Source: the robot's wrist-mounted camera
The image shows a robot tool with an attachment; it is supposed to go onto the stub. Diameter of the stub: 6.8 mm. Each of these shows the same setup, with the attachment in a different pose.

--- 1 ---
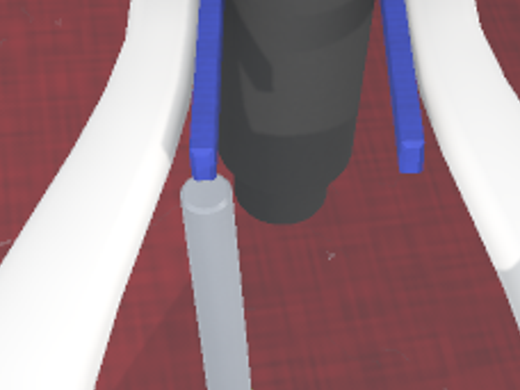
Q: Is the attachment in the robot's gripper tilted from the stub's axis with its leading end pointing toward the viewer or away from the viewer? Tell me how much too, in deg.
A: 1 deg away
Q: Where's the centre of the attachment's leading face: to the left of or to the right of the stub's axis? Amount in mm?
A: 9.7 mm right
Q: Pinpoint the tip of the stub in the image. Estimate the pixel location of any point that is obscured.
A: [205, 190]
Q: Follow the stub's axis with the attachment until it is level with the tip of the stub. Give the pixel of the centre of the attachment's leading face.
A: [281, 204]

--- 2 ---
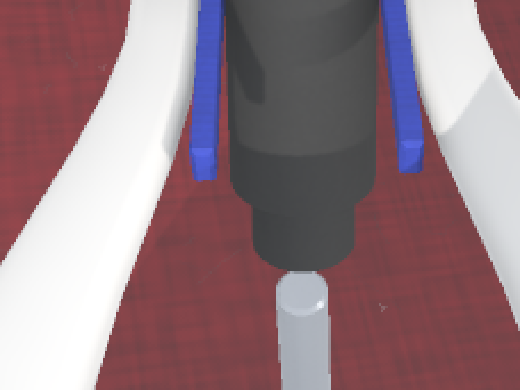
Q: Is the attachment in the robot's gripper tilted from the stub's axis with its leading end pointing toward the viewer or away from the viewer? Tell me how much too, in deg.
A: 18 deg toward
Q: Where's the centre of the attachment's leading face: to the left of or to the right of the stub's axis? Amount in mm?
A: 0.5 mm right
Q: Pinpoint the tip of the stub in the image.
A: [301, 289]
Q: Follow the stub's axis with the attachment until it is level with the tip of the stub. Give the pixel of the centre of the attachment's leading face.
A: [306, 313]

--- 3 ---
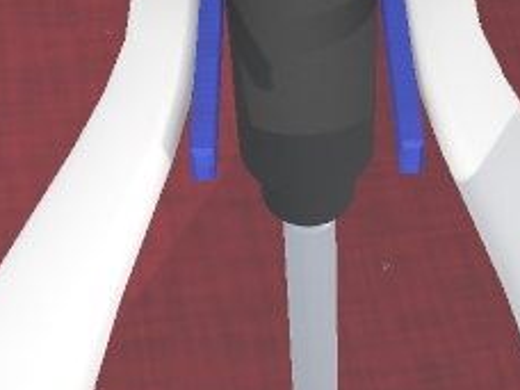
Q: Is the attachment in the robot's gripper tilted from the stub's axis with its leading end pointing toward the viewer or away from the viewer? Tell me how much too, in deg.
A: 0 deg
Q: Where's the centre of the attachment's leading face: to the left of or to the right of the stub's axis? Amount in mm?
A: 0.0 mm
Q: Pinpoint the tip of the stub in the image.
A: [309, 209]
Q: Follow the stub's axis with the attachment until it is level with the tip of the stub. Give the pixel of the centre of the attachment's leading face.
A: [309, 209]

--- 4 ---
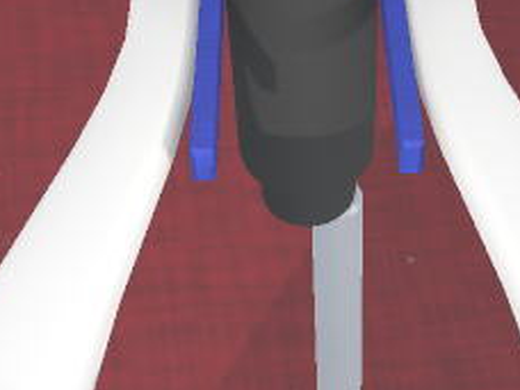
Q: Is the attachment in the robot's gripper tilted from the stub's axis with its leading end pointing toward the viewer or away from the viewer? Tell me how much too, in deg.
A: 0 deg
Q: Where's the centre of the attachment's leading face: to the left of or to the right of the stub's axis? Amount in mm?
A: 3.7 mm left
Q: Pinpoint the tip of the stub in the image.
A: [336, 194]
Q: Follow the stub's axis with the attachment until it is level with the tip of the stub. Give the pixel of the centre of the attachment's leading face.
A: [309, 208]
